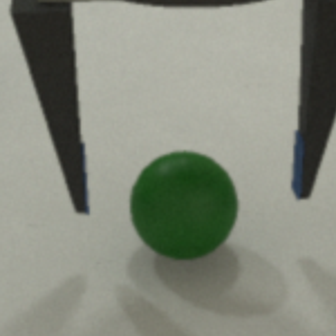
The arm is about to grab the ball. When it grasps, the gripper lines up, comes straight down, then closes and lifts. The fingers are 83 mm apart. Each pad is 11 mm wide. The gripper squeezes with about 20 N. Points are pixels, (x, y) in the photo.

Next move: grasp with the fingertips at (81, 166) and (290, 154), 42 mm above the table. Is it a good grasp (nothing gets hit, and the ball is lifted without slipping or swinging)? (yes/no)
no
